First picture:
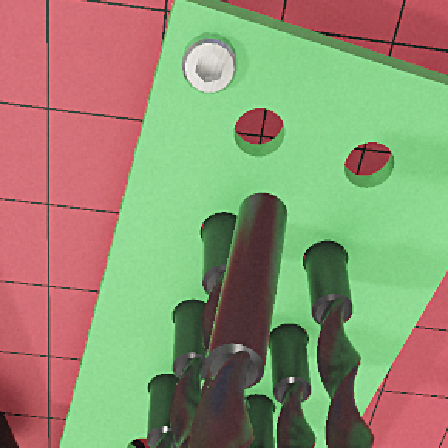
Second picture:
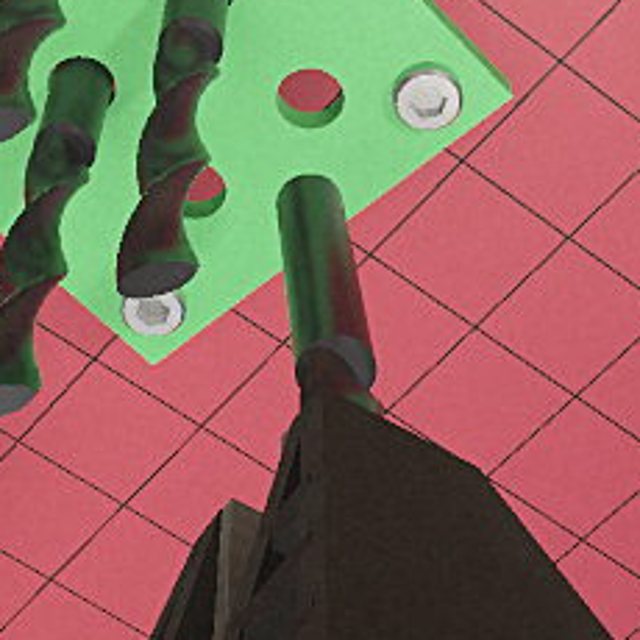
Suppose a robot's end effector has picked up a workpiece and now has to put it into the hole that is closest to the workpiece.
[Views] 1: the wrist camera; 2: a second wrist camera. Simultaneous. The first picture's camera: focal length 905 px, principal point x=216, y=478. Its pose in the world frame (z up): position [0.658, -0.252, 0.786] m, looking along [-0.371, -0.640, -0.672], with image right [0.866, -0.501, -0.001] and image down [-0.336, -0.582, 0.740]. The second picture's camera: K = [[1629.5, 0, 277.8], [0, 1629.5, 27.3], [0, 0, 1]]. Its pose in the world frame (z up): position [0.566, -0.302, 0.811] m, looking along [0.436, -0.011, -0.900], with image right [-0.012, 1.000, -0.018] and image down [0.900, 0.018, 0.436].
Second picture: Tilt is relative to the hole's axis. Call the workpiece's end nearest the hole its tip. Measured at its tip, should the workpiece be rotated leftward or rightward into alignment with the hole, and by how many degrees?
Rightward, 4°

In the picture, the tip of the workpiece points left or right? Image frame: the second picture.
left

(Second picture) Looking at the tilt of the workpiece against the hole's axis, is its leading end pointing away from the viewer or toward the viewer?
Away

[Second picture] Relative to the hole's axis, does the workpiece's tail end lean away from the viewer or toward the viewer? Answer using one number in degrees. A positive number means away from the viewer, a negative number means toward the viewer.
-7
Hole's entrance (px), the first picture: x=259, y=132
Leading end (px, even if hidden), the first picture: x=263, y=212
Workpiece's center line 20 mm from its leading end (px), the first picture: x=242, y=325
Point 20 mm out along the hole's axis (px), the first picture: x=265, y=222
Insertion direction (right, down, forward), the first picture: [0.00, -0.74, 0.67]
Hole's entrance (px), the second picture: x=310, y=98
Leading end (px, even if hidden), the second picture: x=308, y=201
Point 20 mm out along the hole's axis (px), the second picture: x=310, y=218
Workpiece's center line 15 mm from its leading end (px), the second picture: x=323, y=290
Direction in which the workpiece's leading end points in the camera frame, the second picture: [-0.05, -0.33, 0.94]
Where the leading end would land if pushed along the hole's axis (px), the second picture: x=309, y=97
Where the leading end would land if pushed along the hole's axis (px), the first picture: x=258, y=134
